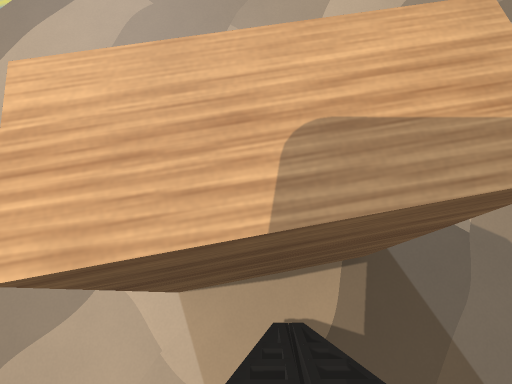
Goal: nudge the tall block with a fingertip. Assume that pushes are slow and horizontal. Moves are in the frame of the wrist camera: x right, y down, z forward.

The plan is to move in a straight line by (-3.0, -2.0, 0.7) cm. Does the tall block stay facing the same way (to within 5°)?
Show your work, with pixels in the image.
The push goes from (288, 333) to (192, 263).
In the image, it goes mostly left.
The center of mass is at (270, 205). Projected to the push's height, it's at (265, 231).
The push's line passes below the center of mass.
Pushing left, below the center of mass, turns it clockwise.
Answer: No.
